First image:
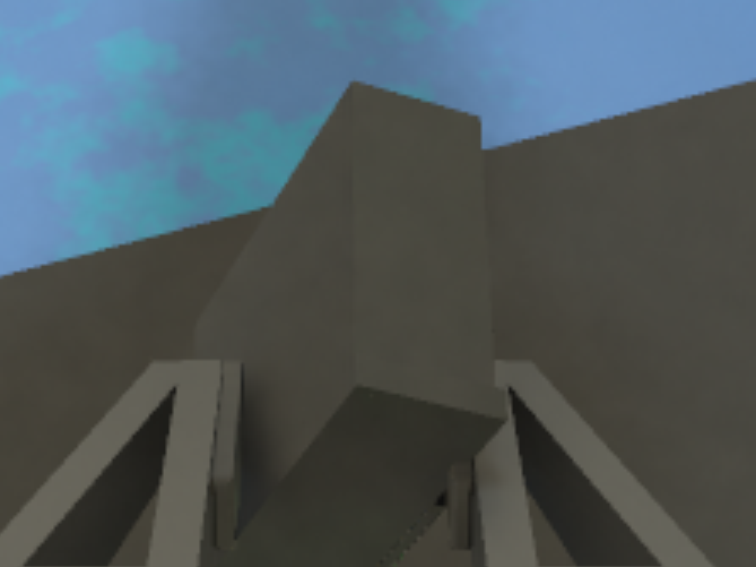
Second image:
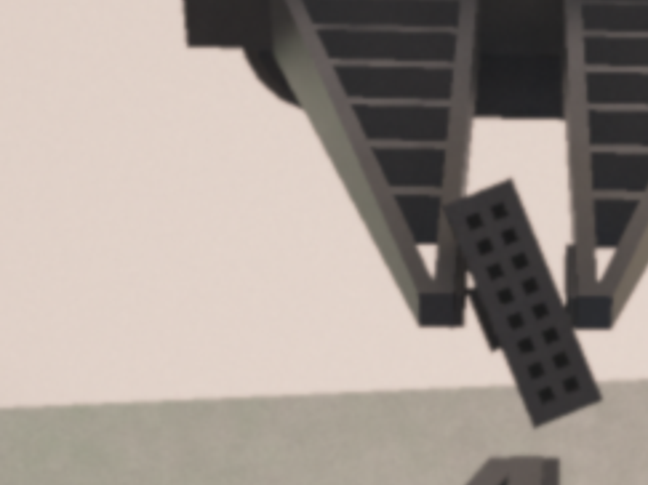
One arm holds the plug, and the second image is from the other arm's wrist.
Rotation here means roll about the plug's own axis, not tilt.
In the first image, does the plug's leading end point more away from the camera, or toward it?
away
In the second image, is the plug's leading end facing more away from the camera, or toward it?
toward
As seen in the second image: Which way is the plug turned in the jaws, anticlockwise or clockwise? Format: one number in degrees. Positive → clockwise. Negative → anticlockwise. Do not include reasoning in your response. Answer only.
-23.3
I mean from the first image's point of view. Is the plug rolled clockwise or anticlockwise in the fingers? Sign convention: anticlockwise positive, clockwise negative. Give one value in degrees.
-23.3
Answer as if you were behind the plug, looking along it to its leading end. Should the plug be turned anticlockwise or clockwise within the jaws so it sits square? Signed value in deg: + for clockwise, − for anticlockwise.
-23.3
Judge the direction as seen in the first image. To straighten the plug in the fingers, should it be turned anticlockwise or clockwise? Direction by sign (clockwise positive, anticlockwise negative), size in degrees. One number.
-23.3
